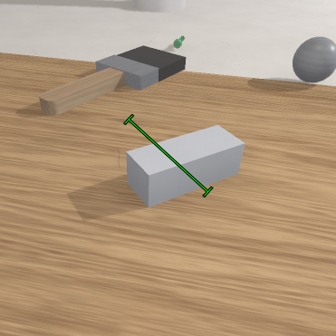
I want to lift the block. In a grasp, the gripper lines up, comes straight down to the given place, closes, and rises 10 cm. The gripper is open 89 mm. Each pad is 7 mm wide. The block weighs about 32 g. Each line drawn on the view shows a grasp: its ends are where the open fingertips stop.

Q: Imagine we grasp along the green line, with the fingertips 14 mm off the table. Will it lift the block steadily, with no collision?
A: Yes
